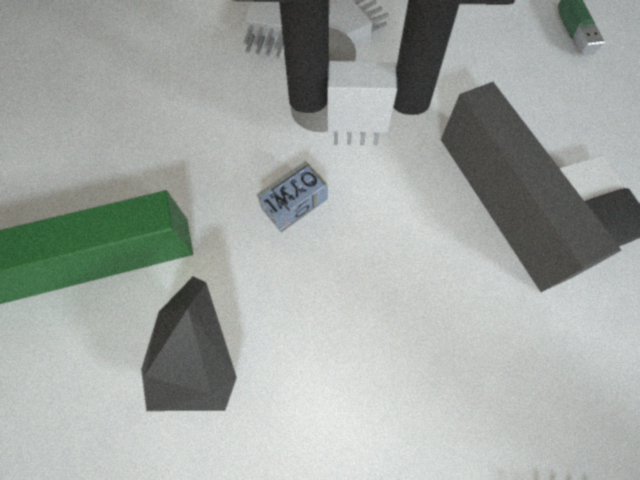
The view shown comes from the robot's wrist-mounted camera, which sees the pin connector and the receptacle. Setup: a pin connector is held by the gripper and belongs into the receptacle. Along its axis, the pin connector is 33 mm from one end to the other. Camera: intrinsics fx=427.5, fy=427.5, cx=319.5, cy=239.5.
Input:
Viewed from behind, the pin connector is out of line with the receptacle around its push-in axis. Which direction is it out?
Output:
Clockwise

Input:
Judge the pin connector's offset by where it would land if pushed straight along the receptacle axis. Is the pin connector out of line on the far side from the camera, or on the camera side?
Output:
On the far side from the camera, 17.2 mm.

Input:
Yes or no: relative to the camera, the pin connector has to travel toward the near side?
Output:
Yes

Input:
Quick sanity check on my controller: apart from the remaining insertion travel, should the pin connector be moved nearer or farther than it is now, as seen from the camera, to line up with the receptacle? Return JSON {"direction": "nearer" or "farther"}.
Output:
{"direction": "nearer"}

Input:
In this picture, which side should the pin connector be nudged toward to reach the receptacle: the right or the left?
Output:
It should be nudged toward the left.
